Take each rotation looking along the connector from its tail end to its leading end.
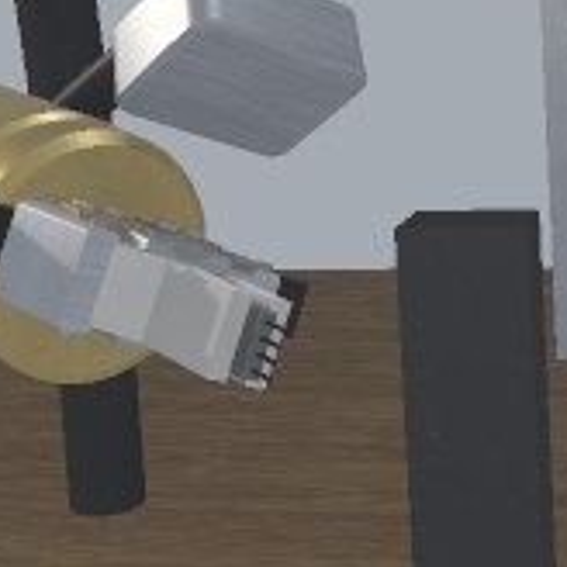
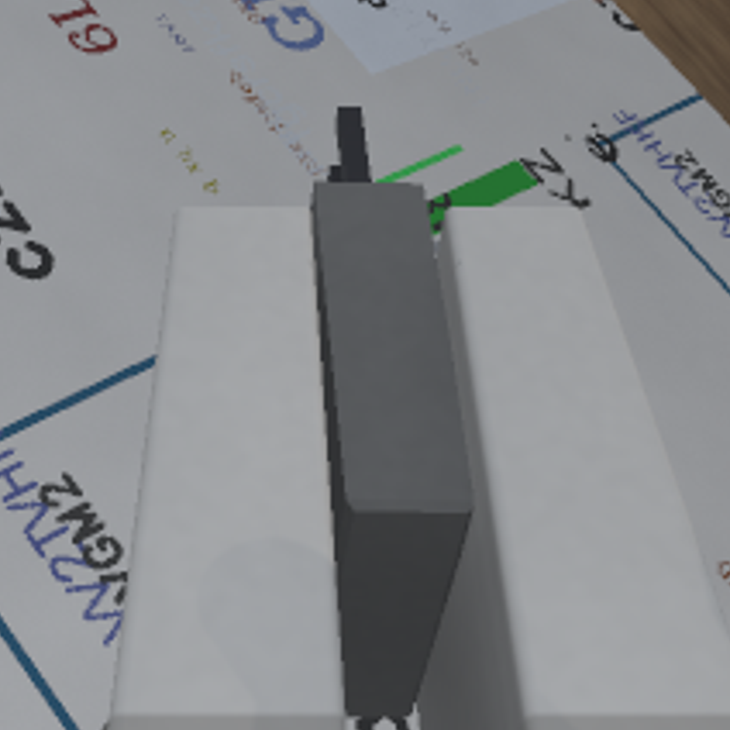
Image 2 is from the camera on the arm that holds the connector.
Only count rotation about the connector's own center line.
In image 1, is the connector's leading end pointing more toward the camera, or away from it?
toward
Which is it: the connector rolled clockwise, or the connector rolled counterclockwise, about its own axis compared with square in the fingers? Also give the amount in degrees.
clockwise, 2 degrees
